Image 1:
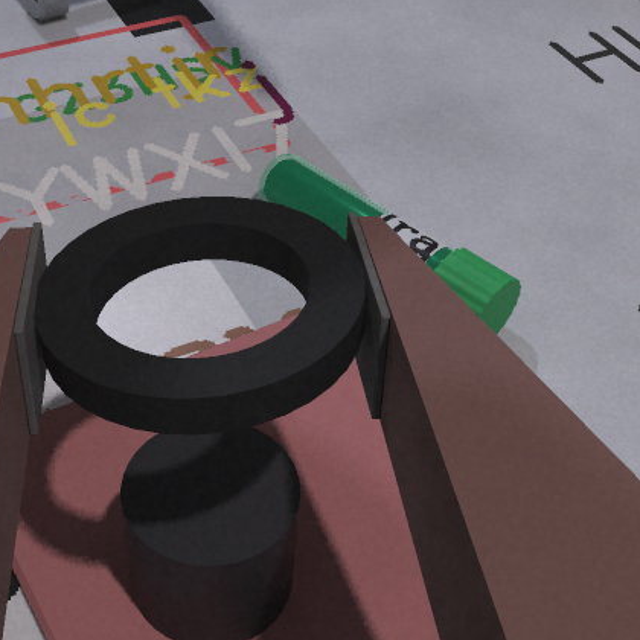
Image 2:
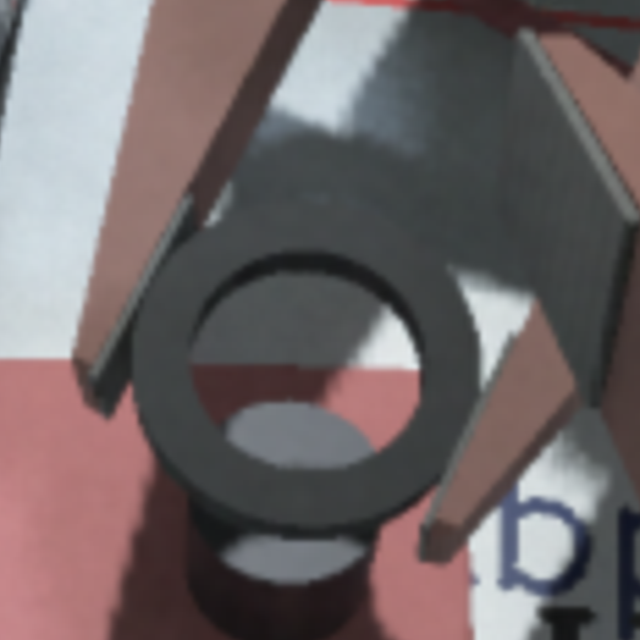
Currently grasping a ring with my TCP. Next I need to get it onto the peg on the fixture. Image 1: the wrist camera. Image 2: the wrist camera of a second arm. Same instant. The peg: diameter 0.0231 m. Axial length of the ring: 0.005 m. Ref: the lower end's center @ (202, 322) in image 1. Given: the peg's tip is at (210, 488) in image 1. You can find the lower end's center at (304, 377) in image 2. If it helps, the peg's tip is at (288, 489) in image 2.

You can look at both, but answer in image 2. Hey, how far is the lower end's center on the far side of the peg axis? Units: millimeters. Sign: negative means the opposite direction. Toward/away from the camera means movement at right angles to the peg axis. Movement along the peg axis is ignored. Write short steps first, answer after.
Image 2: lower end at (304, 377), peg at (288, 489)
Image 1: lower end at (202, 322), peg at (210, 488)
Let g be the gap along the axis, d the offset away from image 2's camera, and s the offset to the right in image 2
s ≈ 0.1 mm
In image 2 it looks 11.5 mm out along the axis: 0.45 g + 0.89 d = 11.5
In image 1 it looks 18.0 mm out along the axis: 0.59 g - 0.76 d - 0.29 s = 18.0
Solving: g = 28.6 mm, d = -1.5 mm
=> -1.5

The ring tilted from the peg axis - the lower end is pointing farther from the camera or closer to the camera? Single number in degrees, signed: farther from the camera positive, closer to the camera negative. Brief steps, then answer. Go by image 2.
If it were straight, the ring would be seen about 30° from end-on
It's seen about 23° from end-on
Its back end leans 30 - 23 = 7° closer to the camera, so its lower end points farther from the camera
=> +7
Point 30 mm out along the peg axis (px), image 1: (208, 322)
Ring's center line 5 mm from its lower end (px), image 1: (199, 286)
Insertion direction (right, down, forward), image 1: [-0.02, 0.69, 0.73]
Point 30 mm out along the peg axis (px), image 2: (305, 358)
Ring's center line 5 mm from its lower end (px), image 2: (308, 357)
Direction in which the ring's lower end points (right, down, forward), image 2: [0.04, 0.41, 0.91]
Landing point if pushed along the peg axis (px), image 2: (287, 501)
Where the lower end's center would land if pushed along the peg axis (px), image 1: (205, 479)

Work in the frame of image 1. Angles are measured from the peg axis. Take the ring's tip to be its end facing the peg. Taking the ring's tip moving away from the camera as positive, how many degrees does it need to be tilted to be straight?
6°
